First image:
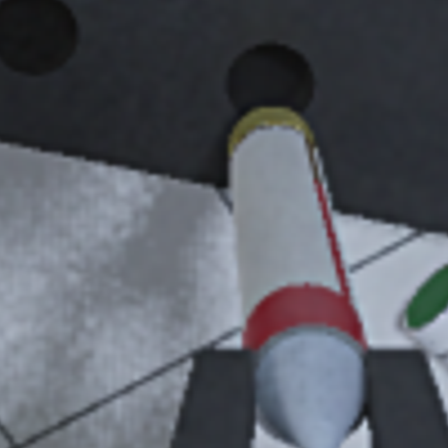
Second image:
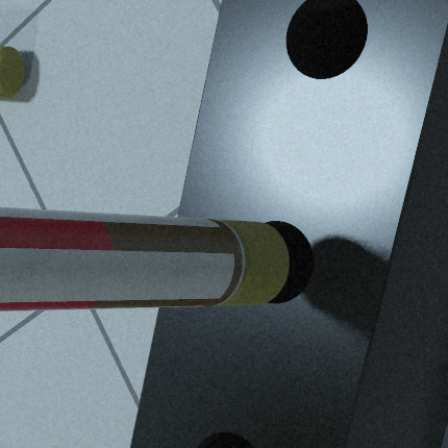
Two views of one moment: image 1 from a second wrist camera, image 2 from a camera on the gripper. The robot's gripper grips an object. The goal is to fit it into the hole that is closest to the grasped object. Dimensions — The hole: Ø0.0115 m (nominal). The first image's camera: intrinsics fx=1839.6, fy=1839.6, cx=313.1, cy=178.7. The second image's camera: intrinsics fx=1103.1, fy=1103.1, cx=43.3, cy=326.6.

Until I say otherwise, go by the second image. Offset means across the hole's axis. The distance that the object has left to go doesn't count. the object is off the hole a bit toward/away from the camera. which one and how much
toward, 3.6 mm
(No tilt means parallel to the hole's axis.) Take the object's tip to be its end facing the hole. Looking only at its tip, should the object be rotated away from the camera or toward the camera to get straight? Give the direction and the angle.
Away from the camera, 9.9°
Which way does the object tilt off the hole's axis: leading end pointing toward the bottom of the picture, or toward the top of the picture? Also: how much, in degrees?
Down, 1.2°
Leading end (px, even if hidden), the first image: (271, 146)
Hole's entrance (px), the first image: (270, 84)
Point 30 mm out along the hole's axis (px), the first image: (275, 180)
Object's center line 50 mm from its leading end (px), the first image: (291, 265)
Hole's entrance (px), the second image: (274, 262)
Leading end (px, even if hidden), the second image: (259, 263)
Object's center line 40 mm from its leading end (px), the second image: (23, 259)
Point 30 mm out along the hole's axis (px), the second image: (159, 264)
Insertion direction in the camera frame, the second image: [0.61, -0.05, 0.79]
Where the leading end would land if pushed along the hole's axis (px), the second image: (299, 262)
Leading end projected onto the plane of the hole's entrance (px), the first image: (269, 111)
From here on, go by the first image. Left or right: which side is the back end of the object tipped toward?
Right
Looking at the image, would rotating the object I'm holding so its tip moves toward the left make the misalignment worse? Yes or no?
Yes
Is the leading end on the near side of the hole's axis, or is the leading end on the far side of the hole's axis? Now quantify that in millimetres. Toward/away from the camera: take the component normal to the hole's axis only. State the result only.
Far side, 3.6 mm
